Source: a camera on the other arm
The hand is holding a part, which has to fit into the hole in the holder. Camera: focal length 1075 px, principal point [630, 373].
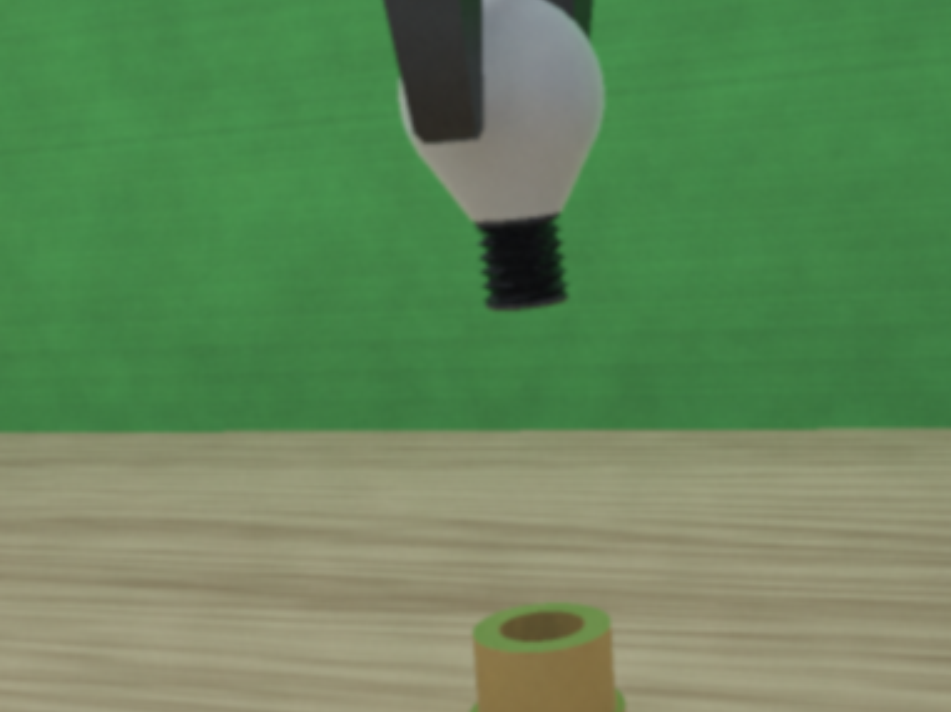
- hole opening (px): [542, 625]
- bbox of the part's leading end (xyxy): [487, 296, 566, 311]
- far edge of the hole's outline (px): [541, 611]
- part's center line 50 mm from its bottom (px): [495, 33]
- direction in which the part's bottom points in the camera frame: [0.10, 0.97, 0.22]
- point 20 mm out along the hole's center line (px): [535, 532]
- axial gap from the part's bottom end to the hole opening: 68 mm
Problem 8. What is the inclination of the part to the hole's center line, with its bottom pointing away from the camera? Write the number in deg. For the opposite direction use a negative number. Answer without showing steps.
6
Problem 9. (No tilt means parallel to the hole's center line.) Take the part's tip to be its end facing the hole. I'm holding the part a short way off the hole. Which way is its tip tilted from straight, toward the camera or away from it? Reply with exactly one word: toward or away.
away
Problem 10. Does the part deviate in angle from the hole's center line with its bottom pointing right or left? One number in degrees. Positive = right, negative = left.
3
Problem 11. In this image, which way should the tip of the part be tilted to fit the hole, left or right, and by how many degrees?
Left, 3 degrees
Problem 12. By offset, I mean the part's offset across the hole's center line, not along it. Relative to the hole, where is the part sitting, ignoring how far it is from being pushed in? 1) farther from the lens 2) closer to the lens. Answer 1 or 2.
2
